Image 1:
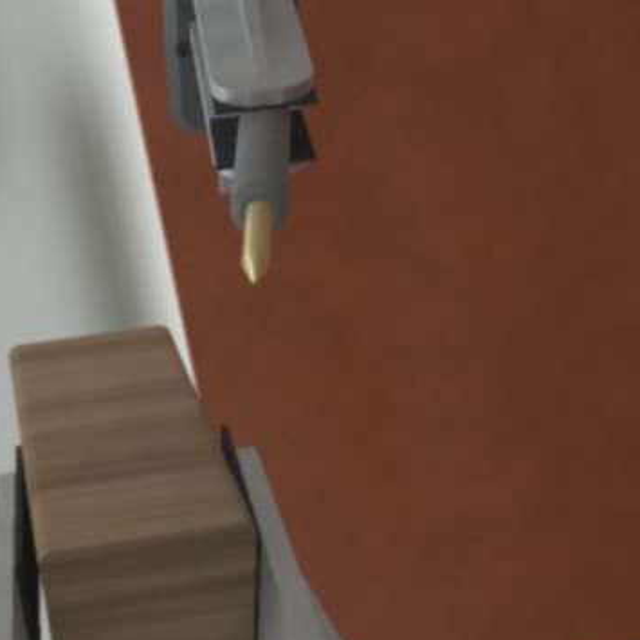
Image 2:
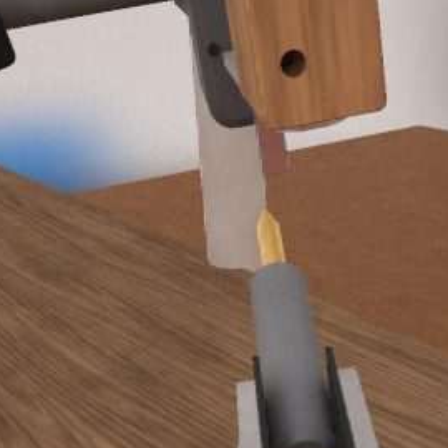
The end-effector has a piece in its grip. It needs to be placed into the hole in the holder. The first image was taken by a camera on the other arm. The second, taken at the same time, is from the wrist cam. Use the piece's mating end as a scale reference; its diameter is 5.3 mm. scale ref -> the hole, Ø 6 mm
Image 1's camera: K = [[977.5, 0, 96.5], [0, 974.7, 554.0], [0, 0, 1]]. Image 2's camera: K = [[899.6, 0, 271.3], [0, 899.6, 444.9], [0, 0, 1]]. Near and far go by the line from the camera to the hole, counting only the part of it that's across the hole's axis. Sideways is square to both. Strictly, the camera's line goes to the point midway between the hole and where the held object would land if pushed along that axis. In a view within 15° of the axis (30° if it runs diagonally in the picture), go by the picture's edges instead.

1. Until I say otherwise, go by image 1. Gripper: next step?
Swing the piece's back end 17° left, pivoting on its tip. Shift the piece 33.2 mm left and 1.0 mm away from the camera. Then push it straight in.
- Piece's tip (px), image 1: [254, 283]
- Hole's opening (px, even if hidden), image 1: [100, 372]
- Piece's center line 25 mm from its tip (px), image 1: [258, 221]
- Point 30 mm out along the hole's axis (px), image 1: [80, 305]
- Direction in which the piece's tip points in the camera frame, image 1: [-0.14, 0.70, -0.70]
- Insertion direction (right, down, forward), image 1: [0.14, 0.63, -0.77]
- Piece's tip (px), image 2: [265, 210]
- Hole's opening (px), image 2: [293, 63]
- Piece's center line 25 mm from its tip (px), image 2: [274, 269]
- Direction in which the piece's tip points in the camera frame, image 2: [-0.09, -0.71, 0.70]
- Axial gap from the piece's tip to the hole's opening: 3.6 mm
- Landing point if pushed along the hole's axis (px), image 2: [263, 207]
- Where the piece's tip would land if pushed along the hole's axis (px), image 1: [259, 291]
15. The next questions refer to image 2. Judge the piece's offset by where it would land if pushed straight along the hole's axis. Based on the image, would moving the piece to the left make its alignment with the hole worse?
Yes
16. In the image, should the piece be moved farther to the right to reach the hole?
Yes
